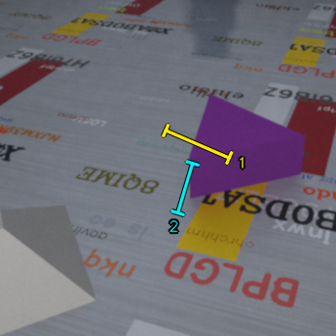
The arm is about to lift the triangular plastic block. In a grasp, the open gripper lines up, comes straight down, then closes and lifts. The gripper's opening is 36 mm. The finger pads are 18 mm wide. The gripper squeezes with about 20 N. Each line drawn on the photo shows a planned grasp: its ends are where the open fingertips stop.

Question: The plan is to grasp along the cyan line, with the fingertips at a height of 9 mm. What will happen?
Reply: A finger hits the triangular plastic block on the way in.
